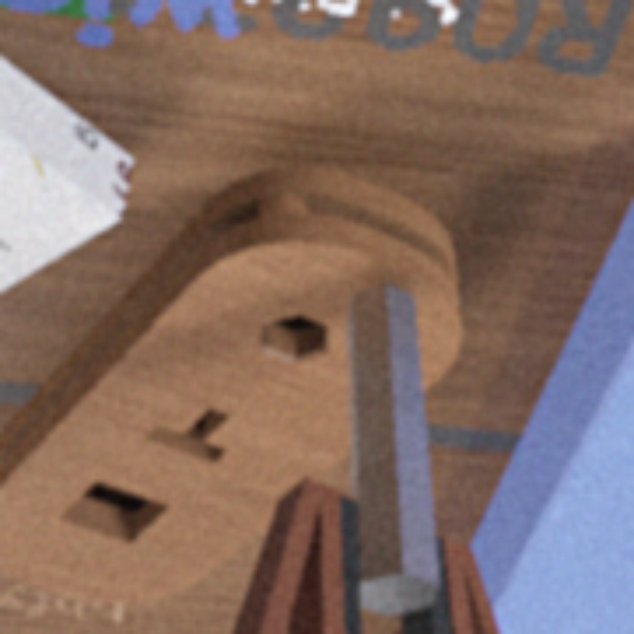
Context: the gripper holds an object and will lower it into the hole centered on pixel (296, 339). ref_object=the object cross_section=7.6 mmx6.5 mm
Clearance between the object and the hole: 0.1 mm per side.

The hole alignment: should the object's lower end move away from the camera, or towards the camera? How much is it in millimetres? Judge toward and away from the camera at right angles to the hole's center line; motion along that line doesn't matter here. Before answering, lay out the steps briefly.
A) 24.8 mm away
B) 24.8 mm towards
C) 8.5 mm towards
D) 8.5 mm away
Tip at (380, 305), hole at (296, 339)
Gap along the axis ≈ 1.8 mm
Pushed straight in, it lands at (380, 289)
Its miss has a component of 50.4 px towards the camera
Scale that way ≈ 5.95 px/mm
Offset = 50.4 / 5.95 = 8.5 mm
Answer: D
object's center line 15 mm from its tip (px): (388, 455)
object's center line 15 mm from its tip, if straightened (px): (384, 452)
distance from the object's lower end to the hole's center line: 12.2 mm
